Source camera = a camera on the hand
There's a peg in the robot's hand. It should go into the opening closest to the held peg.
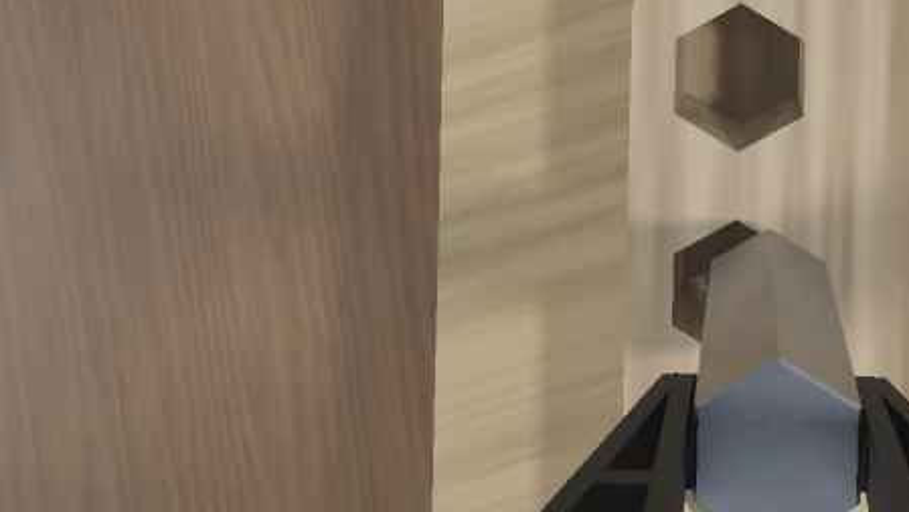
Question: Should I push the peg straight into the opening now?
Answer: No. Move the peg 5.1 mm to the left and 1.3 mm further from the camera. Then guide it straight in.
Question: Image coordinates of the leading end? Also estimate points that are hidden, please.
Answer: (767, 293)
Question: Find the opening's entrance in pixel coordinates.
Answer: (735, 291)
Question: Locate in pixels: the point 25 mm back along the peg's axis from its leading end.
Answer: (771, 355)
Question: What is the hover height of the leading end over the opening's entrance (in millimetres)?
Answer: 4.7
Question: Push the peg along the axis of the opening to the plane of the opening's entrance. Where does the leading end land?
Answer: (767, 283)
